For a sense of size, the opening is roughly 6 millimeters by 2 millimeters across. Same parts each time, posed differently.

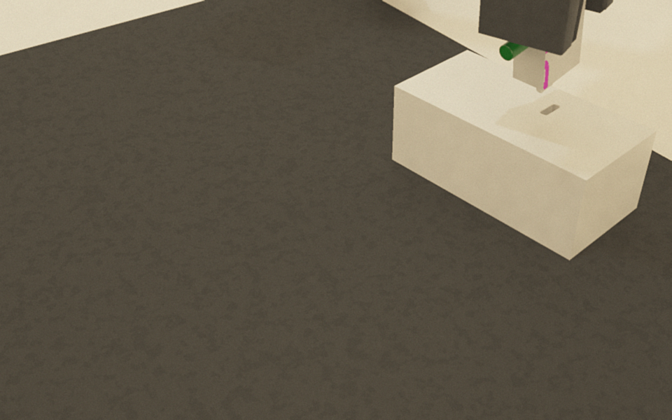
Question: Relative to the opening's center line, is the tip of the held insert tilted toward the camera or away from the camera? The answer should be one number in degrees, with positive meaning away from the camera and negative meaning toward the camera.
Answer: 8
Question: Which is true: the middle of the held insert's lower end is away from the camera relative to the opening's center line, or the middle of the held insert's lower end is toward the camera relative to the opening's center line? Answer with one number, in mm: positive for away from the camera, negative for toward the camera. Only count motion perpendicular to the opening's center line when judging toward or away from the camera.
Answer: -0.6
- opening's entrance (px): (550, 109)
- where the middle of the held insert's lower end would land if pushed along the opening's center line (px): (541, 109)
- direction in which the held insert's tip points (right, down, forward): [0.12, 0.71, 0.69]
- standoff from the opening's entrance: 5.8 mm

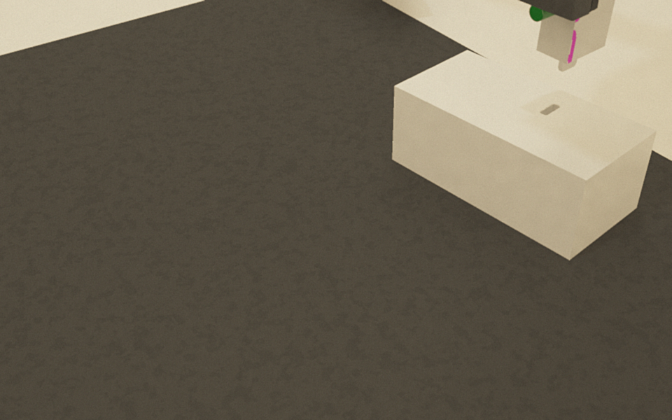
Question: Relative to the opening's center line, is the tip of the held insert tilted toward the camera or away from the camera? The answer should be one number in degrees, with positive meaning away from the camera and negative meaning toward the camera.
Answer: 0
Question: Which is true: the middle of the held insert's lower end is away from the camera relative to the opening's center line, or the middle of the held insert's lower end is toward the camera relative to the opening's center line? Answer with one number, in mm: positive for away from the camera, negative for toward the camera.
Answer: -1.0
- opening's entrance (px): (550, 109)
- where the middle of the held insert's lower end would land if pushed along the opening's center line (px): (558, 112)
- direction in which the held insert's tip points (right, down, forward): [0.00, 0.79, 0.62]
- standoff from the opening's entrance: 11.8 mm

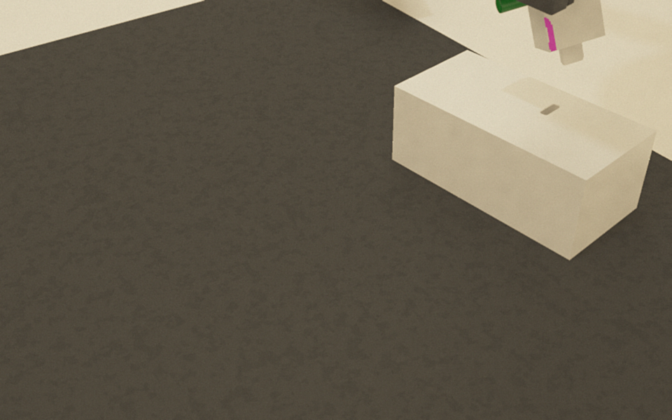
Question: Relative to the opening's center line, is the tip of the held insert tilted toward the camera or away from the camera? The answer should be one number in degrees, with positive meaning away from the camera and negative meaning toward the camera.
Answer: -12
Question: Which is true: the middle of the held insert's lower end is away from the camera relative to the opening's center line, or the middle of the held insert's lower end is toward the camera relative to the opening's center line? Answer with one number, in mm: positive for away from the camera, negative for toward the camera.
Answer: 4.0
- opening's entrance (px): (550, 109)
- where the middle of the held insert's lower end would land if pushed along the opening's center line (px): (565, 102)
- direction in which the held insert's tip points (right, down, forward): [0.26, 0.90, 0.35]
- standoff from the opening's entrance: 10.8 mm

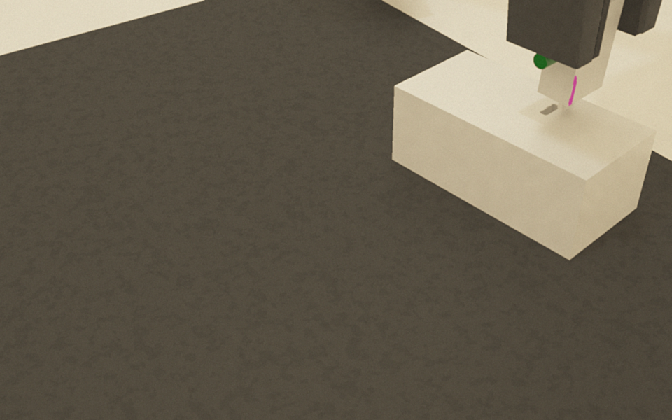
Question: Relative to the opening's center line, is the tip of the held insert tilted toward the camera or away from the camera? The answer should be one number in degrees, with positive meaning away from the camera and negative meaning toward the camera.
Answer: 1
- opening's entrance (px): (550, 109)
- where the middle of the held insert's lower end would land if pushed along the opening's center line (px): (564, 110)
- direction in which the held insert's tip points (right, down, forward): [-0.02, 0.77, 0.64]
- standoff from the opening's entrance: 0.9 mm

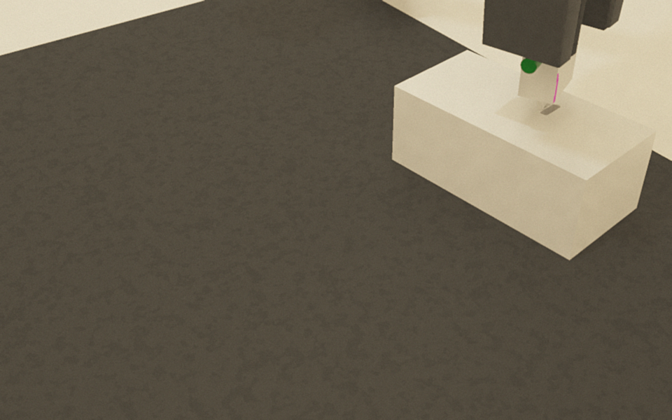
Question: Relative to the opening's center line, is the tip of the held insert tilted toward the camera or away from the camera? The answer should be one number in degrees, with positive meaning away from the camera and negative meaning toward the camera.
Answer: 1
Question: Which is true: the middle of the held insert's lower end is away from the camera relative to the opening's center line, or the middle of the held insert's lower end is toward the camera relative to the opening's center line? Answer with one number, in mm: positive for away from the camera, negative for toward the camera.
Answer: 1.2
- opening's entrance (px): (550, 109)
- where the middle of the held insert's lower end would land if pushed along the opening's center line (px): (542, 105)
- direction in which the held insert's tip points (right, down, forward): [0.03, 0.78, 0.62]
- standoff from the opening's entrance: 0.2 mm
